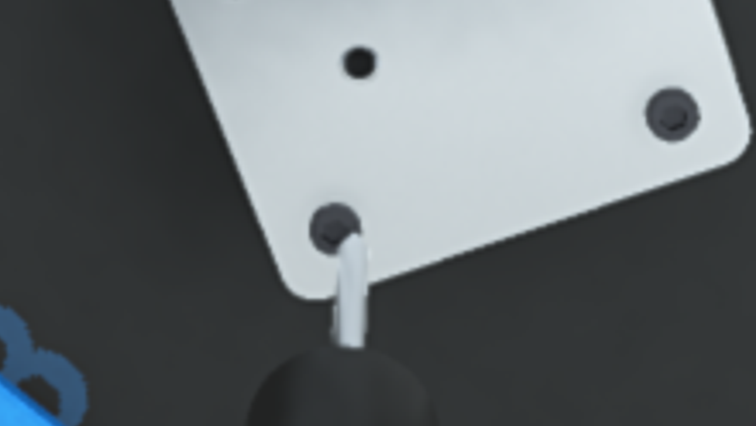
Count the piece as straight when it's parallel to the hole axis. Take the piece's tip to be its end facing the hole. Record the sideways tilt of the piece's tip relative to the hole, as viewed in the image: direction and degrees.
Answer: Right, 2°
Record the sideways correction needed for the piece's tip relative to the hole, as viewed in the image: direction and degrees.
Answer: Left, 2°
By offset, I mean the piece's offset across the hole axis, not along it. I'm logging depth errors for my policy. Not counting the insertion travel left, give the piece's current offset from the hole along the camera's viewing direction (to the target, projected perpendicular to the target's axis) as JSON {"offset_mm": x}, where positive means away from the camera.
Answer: {"offset_mm": 3.3}
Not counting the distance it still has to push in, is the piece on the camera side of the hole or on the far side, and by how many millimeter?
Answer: On the far side, 3.3 mm.
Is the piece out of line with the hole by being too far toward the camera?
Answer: No
